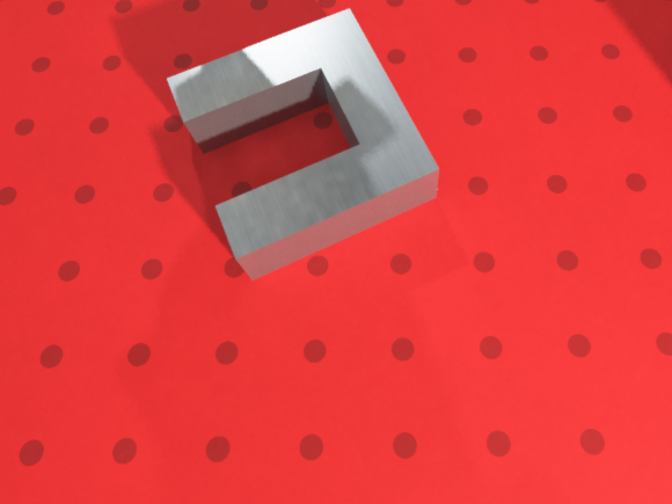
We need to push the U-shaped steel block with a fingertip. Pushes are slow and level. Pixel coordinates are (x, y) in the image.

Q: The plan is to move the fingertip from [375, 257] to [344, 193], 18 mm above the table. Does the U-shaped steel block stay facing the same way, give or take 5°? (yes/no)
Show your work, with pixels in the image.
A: In the image, it goes mostly up.
The center of mass is at [315, 133]. Projected to the push's height, it's at [314, 129].
The push's line passes through the center of mass.
Pushing up, through the center of mass, slides it with almost no turn.
Answer: yes
